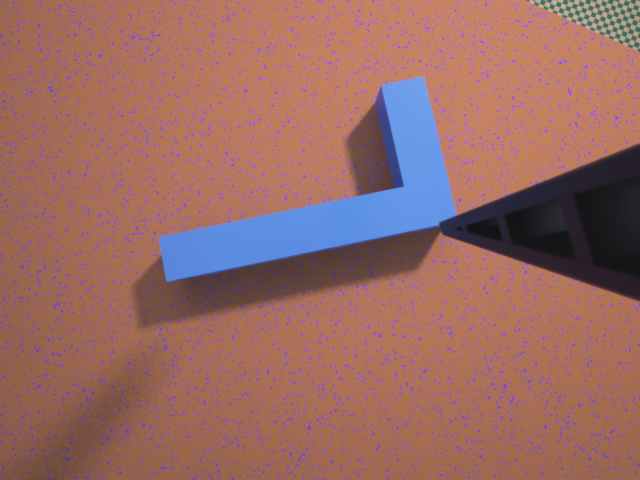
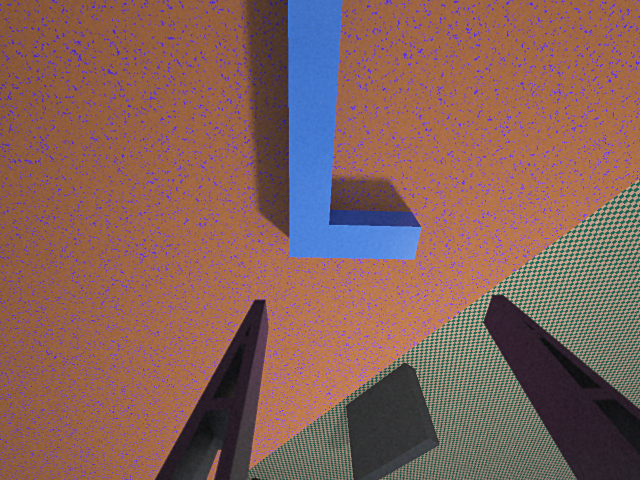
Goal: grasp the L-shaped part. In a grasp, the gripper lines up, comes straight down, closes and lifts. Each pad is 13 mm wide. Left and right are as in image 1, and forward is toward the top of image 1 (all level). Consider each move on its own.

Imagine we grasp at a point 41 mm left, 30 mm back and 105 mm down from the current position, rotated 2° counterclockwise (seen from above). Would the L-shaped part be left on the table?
No.

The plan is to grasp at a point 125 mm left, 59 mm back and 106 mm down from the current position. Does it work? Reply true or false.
false

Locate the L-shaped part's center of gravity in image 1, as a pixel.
(336, 205)
